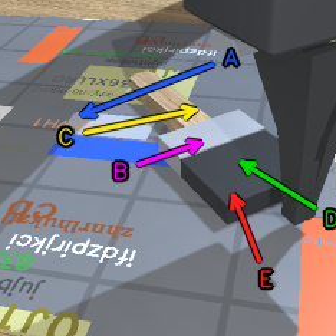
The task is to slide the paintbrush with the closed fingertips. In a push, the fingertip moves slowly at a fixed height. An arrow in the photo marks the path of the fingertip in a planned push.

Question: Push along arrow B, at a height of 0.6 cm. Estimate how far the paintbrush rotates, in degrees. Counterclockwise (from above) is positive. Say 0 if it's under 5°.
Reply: 0
